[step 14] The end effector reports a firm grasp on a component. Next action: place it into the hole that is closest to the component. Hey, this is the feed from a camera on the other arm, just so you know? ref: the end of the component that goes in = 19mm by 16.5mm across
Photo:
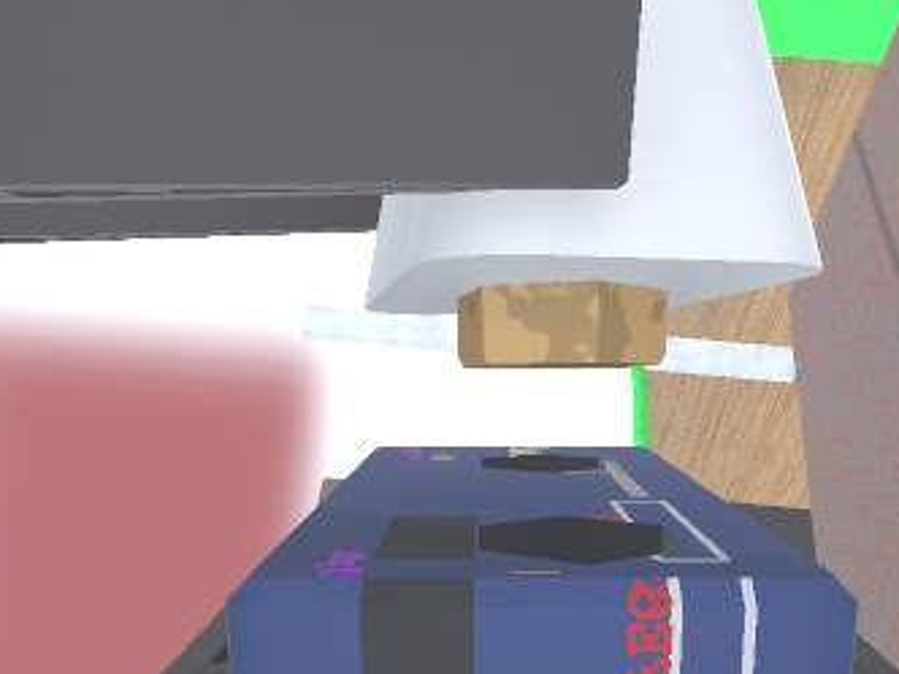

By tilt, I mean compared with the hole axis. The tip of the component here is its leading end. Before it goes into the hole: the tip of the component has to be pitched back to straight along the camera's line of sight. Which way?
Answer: Away from the lens
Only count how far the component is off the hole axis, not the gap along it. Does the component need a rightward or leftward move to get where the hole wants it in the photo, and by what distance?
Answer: Rightward, 1.9 mm
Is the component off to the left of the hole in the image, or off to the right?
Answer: It's off to the left.
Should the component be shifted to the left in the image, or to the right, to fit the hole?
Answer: It should be shifted to the right.
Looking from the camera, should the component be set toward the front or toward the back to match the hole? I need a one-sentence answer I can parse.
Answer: It should be set toward the front.
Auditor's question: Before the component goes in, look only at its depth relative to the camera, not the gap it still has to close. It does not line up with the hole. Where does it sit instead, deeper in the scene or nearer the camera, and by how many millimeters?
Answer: Deeper in the scene, 6.4 mm
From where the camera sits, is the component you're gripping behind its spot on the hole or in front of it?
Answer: Behind
